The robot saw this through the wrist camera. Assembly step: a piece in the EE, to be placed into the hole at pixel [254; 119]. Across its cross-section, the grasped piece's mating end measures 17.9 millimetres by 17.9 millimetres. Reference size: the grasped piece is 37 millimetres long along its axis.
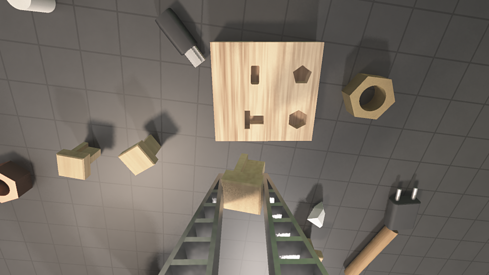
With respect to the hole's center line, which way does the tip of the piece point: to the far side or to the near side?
Near side
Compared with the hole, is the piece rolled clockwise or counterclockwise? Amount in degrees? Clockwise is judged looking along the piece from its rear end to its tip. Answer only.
0°
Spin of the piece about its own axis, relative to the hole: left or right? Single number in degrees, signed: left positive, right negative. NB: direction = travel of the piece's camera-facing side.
0
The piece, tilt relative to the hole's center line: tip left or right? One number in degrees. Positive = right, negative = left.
+15
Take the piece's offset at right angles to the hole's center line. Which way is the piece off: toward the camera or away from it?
Away from the camera, 15.5 mm.
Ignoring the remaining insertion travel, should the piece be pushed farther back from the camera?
No.
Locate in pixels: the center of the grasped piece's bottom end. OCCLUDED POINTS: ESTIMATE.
[253, 164]
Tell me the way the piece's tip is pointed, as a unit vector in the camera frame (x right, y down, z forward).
[0.24, -0.50, 0.83]
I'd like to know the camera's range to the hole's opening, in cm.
22.5 cm
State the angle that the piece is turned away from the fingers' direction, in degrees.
15°
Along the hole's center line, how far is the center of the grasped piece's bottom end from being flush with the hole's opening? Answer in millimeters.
Can't tell exactly from this far: roughly 46 to 69 mm. A closer look would settle it.
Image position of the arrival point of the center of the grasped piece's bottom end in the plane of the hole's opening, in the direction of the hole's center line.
[251, 135]
